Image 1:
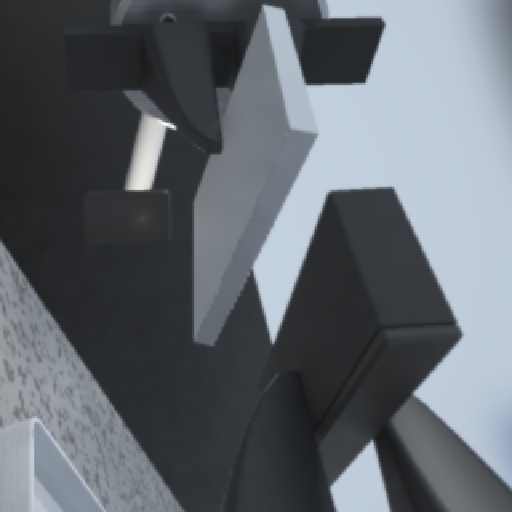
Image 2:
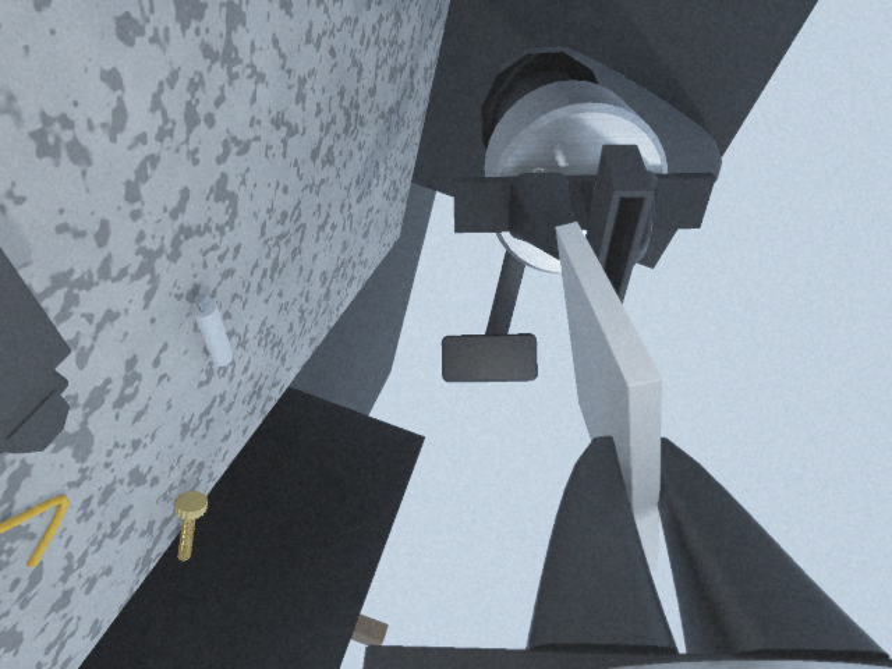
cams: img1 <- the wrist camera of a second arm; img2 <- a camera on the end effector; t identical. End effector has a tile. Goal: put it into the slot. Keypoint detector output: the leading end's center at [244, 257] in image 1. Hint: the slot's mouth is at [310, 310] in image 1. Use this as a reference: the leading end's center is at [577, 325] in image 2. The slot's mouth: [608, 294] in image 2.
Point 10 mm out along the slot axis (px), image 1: [298, 270]
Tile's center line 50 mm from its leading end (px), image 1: [233, 134]
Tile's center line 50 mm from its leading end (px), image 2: [632, 463]
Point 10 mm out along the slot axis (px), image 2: [612, 316]
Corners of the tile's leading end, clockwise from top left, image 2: [555, 226], [576, 221], [594, 400], [578, 403]
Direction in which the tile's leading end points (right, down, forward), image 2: [-0.05, -0.63, 0.78]
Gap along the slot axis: 15.0 mm
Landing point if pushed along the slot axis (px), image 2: [573, 291]
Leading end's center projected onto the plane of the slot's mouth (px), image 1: [258, 314]
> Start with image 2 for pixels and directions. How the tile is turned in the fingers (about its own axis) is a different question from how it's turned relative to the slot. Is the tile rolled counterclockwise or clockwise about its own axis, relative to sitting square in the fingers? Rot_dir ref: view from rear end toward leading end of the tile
Counterclockwise
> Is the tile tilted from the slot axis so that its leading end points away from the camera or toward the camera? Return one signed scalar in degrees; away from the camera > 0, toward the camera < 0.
+6
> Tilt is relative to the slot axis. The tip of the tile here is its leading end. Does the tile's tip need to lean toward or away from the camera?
It needs to lean toward the camera.
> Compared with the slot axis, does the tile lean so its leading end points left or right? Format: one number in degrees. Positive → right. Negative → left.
-10
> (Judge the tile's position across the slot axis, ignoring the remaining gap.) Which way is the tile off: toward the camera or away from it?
Toward the camera, 3.4 mm.
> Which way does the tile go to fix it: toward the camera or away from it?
Away from the camera, 3.4 mm.
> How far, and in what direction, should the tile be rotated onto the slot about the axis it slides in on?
12 degrees clockwise
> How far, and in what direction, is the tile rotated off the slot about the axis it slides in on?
12 degrees counterclockwise
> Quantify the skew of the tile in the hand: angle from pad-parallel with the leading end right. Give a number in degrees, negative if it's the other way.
-5
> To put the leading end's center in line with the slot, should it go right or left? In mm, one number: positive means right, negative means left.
+10.2
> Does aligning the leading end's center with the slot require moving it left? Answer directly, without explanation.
No
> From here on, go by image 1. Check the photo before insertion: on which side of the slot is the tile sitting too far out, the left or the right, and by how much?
The left, 10.4 mm
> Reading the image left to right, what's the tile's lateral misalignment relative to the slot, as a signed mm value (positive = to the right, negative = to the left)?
-10.4 mm
